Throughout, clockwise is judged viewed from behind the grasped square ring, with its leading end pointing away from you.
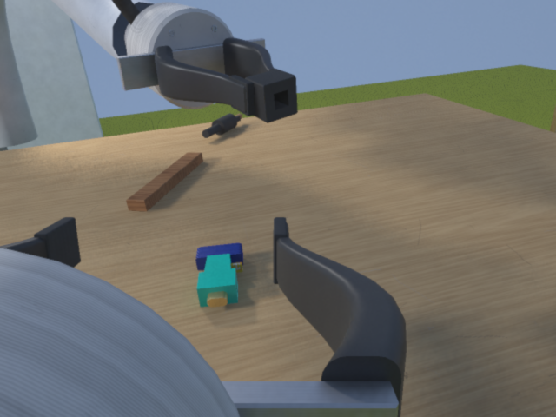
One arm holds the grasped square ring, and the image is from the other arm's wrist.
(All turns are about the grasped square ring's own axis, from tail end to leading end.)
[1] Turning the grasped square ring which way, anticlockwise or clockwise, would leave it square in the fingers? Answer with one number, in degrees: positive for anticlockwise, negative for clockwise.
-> 5
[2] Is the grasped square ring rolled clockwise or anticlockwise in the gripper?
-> clockwise
